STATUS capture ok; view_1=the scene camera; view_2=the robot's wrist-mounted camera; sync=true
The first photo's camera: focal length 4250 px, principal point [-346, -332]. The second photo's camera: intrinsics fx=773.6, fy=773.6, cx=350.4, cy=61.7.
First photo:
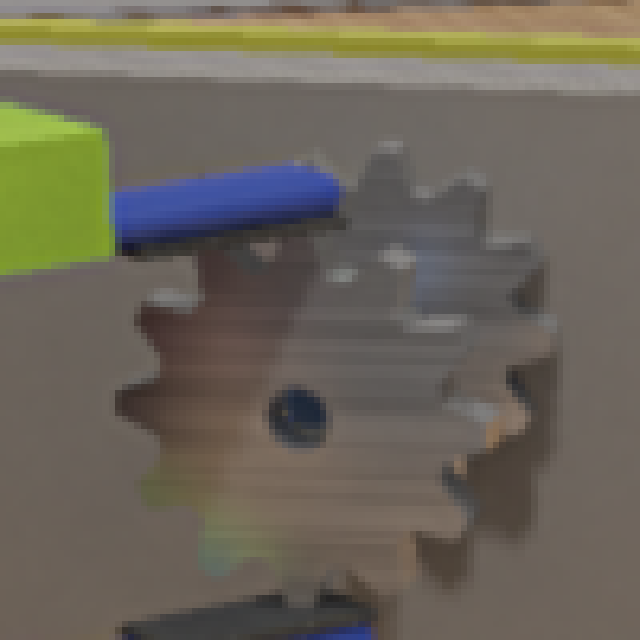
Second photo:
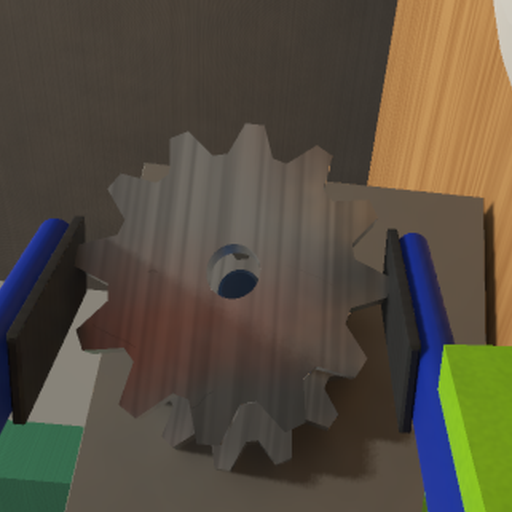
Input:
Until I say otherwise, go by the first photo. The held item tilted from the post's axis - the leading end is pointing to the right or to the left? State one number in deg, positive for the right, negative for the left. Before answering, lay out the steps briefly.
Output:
Leading end at [315, 406]
10 mm back along its center line: [290, 425]
If it were straight, that would be at [299, 426]
The difference has a component of 9.2 px to the left
At about 8.22 px/mm, that's 9.2 / 8.22 = 1.1 mm
Its rear end leans asin(1.1 / 10) = 6° that way, so its leading end points to the right
So: 6
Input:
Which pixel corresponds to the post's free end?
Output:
[311, 405]
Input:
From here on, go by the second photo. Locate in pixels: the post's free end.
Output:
[239, 289]
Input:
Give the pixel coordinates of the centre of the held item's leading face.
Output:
[236, 278]
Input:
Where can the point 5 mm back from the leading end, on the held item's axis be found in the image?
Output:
[234, 273]
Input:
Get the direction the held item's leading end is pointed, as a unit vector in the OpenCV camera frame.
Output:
[-0.08, 0.41, 0.91]
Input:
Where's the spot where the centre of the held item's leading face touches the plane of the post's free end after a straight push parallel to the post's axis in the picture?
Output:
[236, 283]
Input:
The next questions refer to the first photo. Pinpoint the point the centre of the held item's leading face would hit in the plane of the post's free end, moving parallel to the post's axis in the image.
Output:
[319, 400]
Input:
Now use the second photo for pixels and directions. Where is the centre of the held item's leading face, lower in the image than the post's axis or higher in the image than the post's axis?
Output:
Higher
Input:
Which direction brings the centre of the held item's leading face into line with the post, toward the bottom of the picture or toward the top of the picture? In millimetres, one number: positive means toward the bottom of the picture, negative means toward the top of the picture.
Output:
1.0
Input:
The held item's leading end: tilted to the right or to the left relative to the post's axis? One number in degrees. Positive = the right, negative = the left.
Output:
0
